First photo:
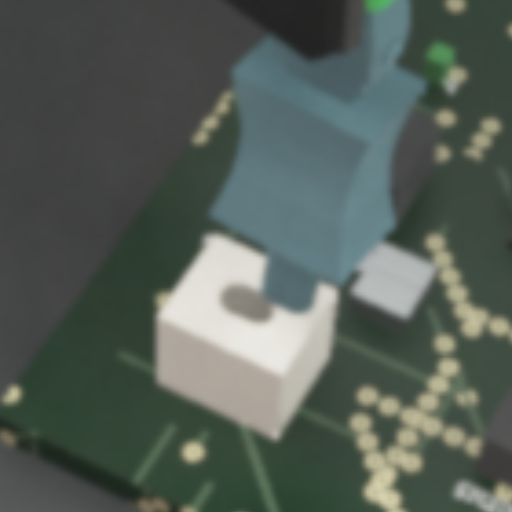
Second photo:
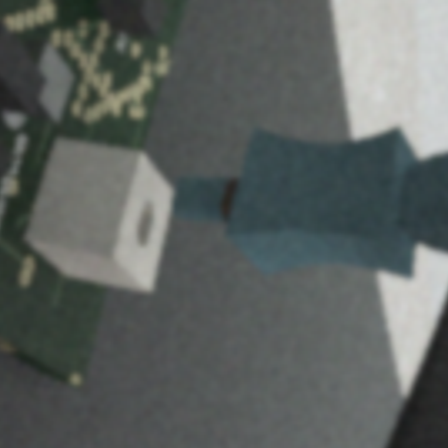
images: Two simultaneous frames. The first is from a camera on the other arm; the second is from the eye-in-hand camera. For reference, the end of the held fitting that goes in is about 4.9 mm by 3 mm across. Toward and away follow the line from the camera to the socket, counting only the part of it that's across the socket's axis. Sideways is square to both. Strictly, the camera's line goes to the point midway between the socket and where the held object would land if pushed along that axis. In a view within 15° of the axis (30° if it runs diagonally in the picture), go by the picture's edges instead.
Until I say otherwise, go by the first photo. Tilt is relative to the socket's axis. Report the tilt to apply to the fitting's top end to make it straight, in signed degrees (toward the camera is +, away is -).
+9°

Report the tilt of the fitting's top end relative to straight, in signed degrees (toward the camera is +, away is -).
-9°

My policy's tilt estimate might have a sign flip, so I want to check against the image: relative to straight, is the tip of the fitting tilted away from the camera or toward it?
The tip is tilted toward the camera.

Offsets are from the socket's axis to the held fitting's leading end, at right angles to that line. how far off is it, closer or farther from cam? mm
closer, 1.3 mm

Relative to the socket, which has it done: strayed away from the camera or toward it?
toward

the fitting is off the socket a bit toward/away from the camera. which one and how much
toward, 1.3 mm

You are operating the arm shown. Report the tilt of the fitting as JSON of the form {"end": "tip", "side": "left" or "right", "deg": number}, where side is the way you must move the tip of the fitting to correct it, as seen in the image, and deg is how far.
{"end": "tip", "side": "right", "deg": 4}

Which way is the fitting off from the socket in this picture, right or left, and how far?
Right, 3.2 mm
